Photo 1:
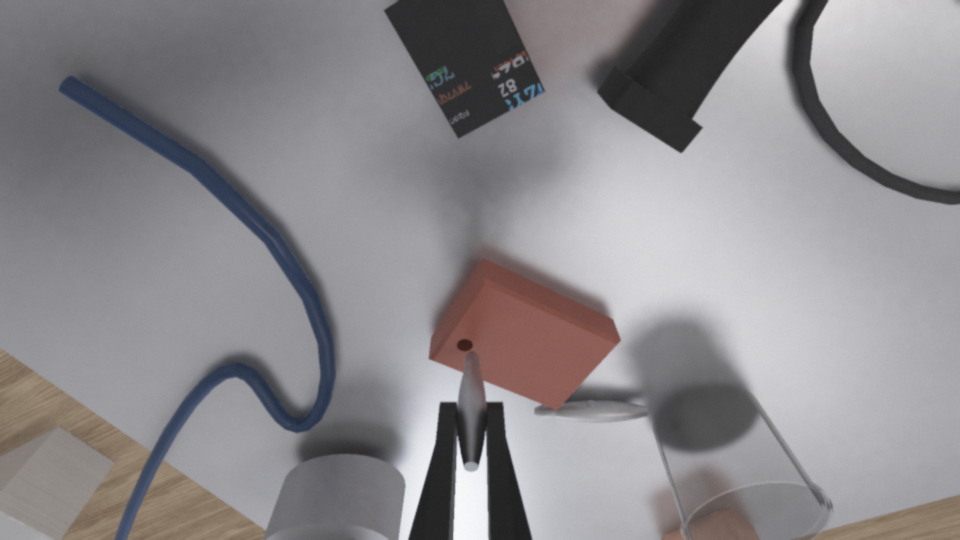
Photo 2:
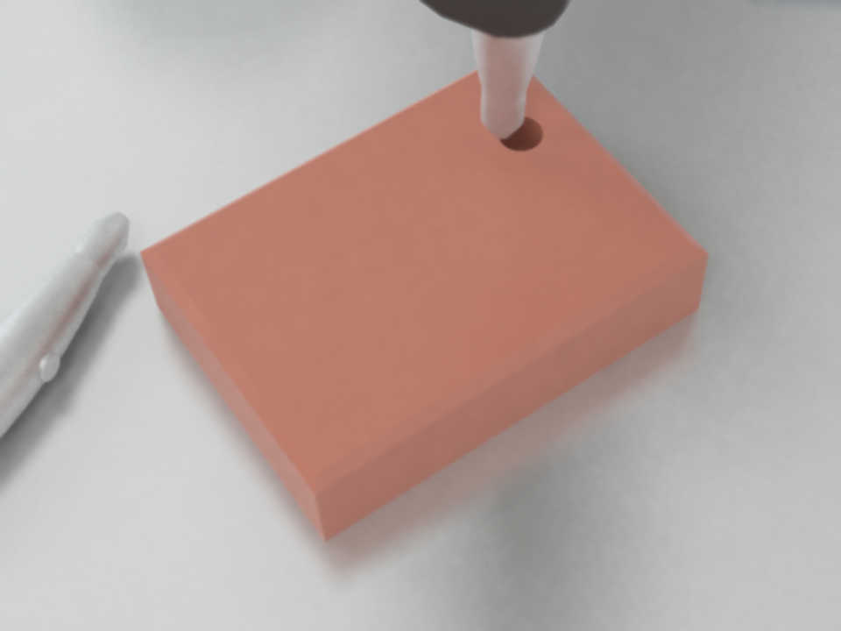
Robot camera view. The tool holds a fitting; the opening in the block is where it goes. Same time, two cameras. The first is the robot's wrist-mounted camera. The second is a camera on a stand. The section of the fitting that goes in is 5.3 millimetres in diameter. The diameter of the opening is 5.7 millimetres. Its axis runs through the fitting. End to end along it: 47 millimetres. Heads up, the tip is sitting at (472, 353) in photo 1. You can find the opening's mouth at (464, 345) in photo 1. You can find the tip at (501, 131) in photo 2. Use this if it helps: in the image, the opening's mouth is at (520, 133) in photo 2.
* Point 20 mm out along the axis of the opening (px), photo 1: (463, 387)
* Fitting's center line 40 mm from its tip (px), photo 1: (471, 447)
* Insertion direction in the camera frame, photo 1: [0.00, -0.54, 0.84]
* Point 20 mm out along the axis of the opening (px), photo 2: (521, 21)
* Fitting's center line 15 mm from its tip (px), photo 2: (506, 49)
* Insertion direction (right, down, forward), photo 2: [0.05, 0.55, 0.83]
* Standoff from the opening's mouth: 2.8 mm
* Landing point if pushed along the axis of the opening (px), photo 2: (501, 145)
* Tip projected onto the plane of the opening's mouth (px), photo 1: (472, 348)
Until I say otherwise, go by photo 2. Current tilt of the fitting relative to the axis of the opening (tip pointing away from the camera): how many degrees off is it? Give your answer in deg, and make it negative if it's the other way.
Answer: 1
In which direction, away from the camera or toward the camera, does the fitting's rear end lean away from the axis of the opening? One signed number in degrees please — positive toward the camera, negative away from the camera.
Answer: 1
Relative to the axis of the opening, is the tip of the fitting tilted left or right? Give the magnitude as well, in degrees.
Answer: Left, 2°
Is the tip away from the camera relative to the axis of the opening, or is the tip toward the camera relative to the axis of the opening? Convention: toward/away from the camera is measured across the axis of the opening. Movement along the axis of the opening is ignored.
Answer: Toward
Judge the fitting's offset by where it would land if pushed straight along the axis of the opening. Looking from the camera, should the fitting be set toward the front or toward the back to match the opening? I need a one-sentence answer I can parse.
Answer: It should be set toward the back.
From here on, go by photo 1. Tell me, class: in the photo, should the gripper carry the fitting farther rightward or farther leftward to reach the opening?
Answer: It should carry it farther leftward.
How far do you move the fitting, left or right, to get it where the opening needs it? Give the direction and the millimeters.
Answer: 2.8 mm left
